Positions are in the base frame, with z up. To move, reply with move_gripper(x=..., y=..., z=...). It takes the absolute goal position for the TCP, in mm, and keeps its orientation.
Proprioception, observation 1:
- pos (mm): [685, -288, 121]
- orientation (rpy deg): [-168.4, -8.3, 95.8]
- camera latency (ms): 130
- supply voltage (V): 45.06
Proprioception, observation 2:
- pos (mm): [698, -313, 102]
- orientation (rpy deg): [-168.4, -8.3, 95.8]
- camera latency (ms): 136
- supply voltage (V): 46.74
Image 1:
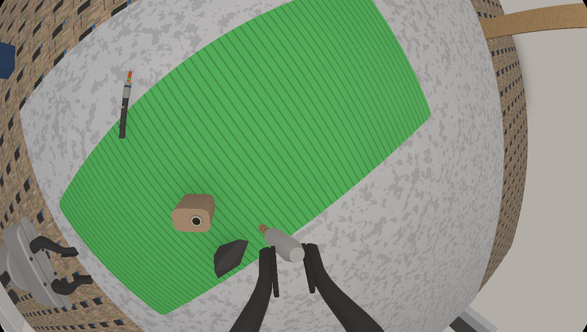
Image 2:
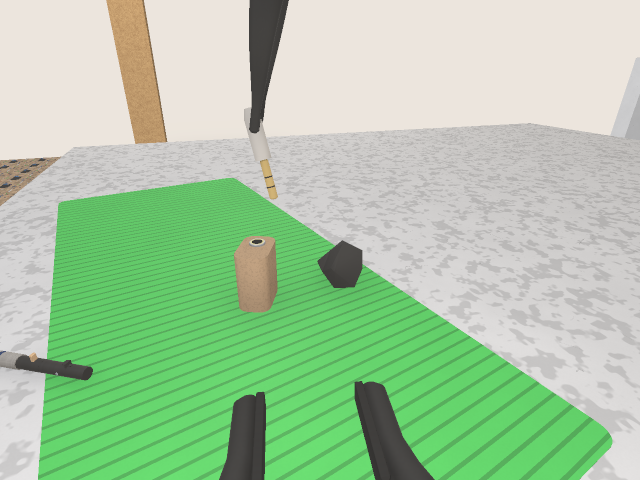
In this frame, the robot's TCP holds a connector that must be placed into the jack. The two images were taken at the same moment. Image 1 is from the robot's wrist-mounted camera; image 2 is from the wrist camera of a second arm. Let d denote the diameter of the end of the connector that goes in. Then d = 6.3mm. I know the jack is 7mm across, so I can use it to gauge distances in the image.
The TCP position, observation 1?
[685, -288, 121]
